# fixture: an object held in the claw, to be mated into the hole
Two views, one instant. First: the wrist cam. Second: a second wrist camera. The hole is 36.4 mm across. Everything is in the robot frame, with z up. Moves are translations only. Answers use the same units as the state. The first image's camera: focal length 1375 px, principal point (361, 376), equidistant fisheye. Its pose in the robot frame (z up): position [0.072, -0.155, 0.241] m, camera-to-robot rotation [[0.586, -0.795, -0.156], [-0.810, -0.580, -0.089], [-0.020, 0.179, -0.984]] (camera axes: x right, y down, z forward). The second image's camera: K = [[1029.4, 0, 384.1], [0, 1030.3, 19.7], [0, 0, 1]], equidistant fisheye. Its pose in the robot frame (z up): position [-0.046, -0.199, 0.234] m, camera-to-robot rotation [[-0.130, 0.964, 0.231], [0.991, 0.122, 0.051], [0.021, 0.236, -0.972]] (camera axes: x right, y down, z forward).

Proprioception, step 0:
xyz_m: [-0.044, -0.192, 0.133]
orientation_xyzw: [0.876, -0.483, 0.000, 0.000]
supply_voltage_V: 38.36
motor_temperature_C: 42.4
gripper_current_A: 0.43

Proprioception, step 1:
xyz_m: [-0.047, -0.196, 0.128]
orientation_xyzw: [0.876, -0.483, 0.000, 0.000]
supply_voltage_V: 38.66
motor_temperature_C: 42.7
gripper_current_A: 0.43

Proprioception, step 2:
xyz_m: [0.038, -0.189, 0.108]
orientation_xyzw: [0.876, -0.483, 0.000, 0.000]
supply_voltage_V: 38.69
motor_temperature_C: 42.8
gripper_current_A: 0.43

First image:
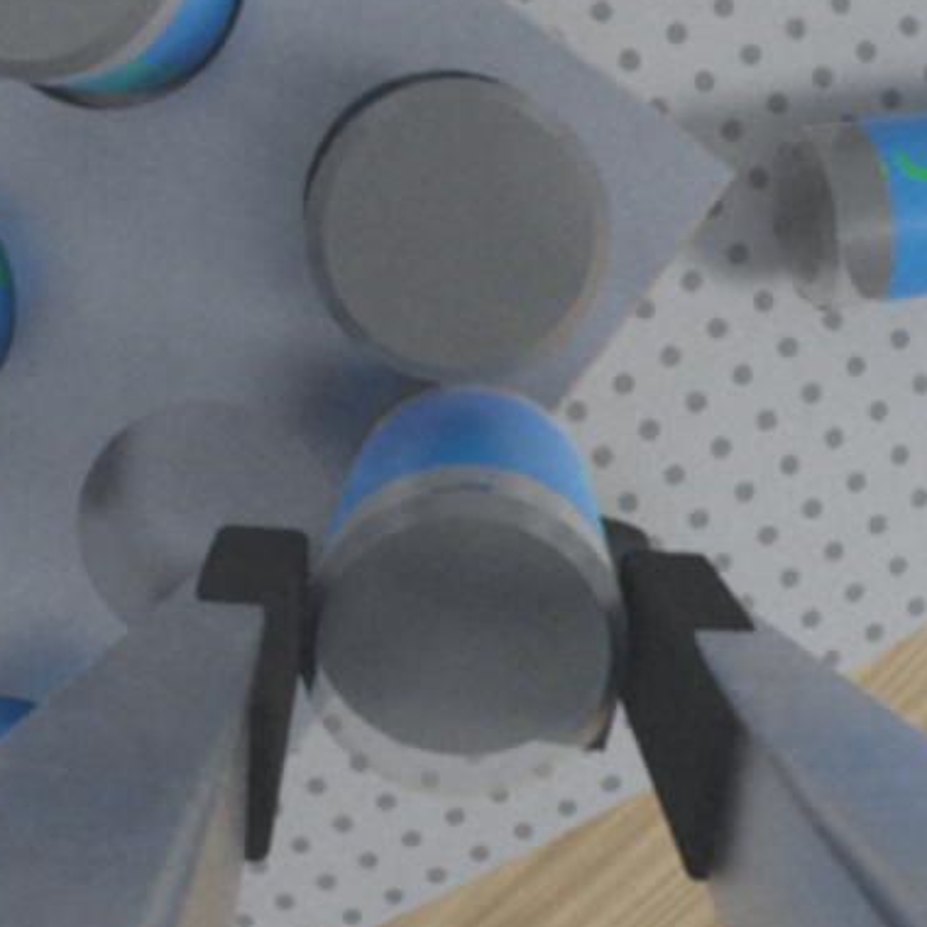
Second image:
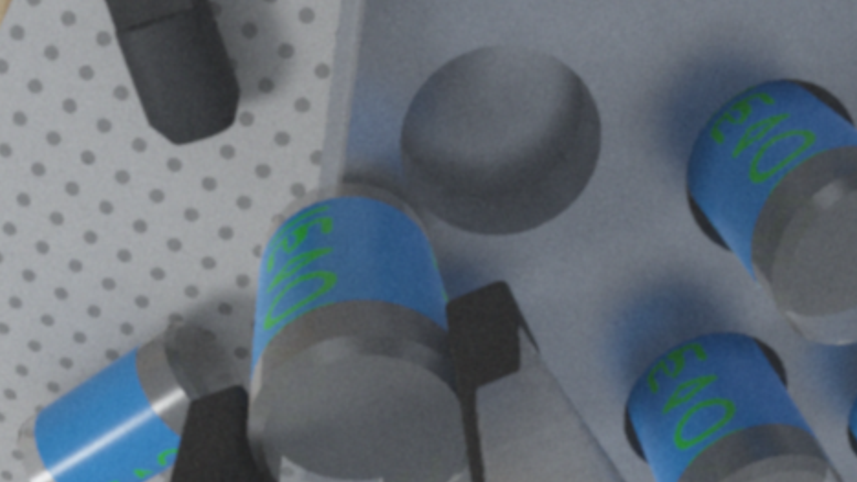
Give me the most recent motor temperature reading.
42.8 C
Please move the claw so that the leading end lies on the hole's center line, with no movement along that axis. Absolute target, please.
[0.013, -0.164, 0.108]
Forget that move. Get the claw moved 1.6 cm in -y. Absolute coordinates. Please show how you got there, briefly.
Now at [0.038, -0.189, 0.108]
Move by [0.000, -0.016, 0.000]
x: 0.038 + 0.000 = 0.038
y: -0.189 - 0.016 = -0.205
z: 0.108 + 0.000 = 0.108
Answer: [0.038, -0.205, 0.108]
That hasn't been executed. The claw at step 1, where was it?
[-0.047, -0.196, 0.128]
